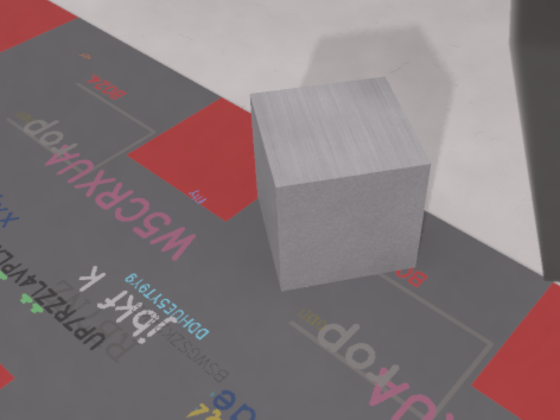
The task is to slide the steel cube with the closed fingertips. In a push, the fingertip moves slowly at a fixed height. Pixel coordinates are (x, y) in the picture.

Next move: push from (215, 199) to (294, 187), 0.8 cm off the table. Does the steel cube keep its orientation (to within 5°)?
No
